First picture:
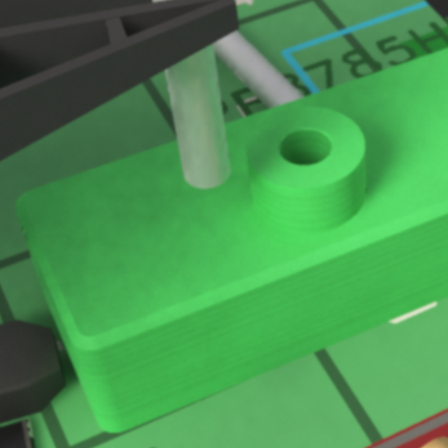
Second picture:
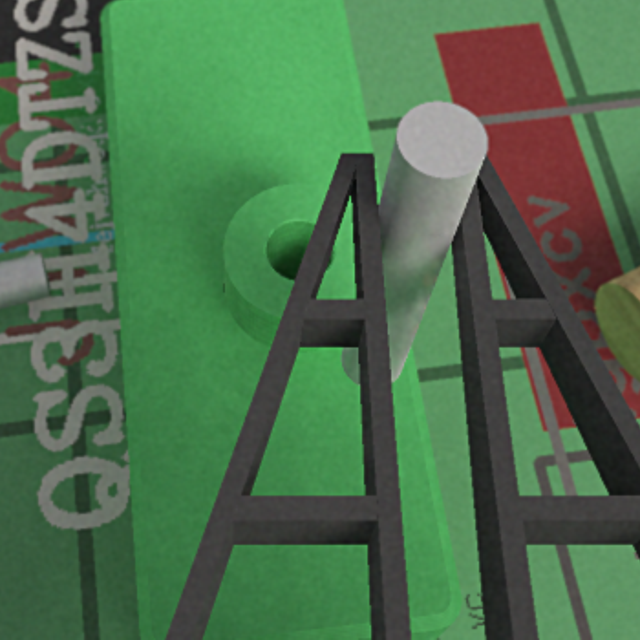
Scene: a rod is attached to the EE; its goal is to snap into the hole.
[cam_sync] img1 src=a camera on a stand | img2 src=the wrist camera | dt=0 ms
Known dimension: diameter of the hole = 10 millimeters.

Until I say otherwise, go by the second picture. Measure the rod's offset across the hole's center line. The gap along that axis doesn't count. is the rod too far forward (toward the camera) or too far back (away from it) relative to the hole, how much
too far forward, 18.7 mm
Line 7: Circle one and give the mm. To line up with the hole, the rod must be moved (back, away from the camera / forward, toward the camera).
Back, away from the camera, 18.7 mm
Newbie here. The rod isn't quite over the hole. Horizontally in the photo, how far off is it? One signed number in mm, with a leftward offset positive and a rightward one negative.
-12.6 mm
